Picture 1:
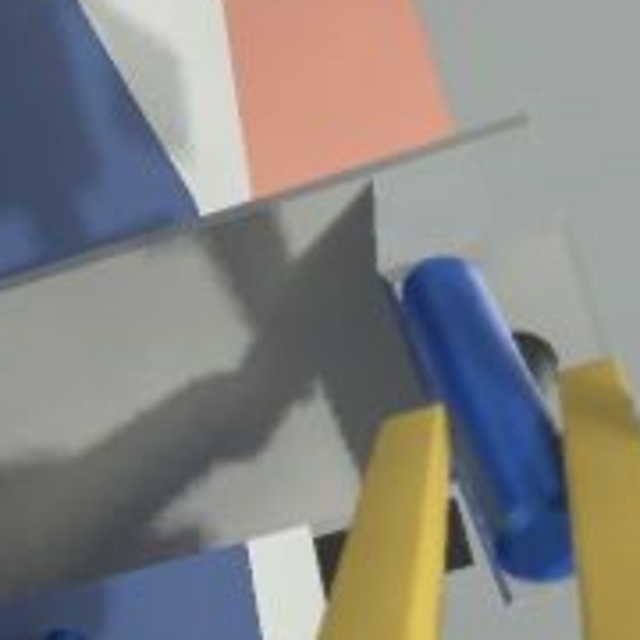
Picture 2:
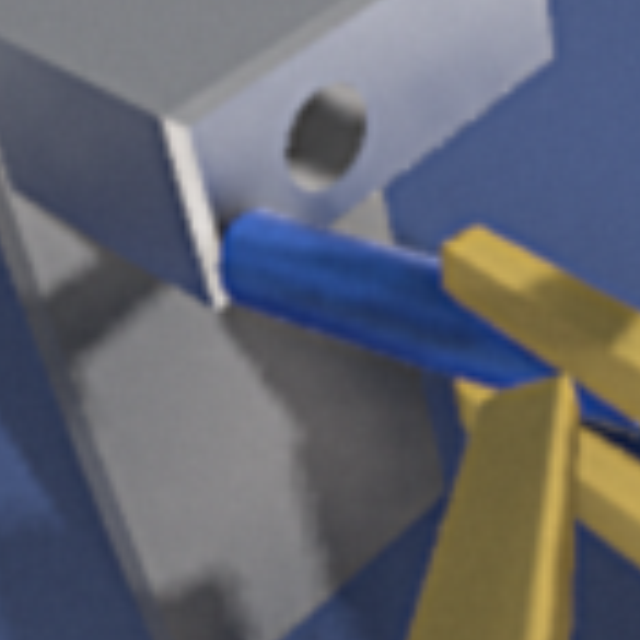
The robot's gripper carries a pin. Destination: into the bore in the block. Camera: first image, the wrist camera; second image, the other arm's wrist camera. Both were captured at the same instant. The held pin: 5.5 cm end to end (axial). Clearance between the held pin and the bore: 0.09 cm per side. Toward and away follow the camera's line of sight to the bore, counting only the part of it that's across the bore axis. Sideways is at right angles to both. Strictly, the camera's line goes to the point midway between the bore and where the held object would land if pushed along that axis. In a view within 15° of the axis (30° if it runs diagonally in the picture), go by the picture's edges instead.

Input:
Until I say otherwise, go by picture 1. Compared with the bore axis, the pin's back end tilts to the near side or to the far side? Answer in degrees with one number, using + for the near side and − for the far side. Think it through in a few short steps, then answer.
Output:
Tip at (439, 289)
50 mm back along its center line: (540, 515)
If it were straight, that would be at (474, 499)
The difference has a component of 32.5 px to the far side
At about 8.65 px/mm, that's 32.5 / 8.65 = 3.8 mm
Its back end leans asin(3.8 / 50) = 4° that way, so its tip points to the near side
Answer: -4
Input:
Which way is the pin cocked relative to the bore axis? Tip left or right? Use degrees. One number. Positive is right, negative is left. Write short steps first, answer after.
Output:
Tip at (439, 289)
50 mm back along its center line: (540, 515)
If it were straight, that would be at (474, 499)
The difference has a component of 60.1 px right
At about 10.63 px/mm, that's 60.1 / 10.63 = 5.7 mm
Its back end leans asin(5.7 / 50) = 7° that way, so its tip points left
Answer: -7
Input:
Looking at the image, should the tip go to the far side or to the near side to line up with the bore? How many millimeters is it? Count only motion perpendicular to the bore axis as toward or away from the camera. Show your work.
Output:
Picture 1: tip at (439, 289), bore at (512, 372)
Picture 2: tip at (245, 255), bore at (327, 136)
Let g be the gap along the axis, d the offset away from picture 1's camera, and s the offset to the right in picture 1
s ≈ -7.1 mm
In picture 1 it looks -12.7 mm out along the axis: 0.47 g + 0.88 d + 0.04 s = -12.7
In picture 2 it looks -2.8 mm out along the axis: 0.76 g + 0.49 d - 0.44 s = -2.8
Solving: g = 2.0 mm, d = -15.2 mm
Answer: Far side, 15.2 mm
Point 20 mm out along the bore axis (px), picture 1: (532, 446)
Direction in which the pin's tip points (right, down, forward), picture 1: [-0.22, -0.30, 0.93]
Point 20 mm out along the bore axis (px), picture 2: (459, 196)
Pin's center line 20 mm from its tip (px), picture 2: (384, 299)
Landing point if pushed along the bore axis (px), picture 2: (234, 249)
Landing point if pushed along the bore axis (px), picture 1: (438, 284)
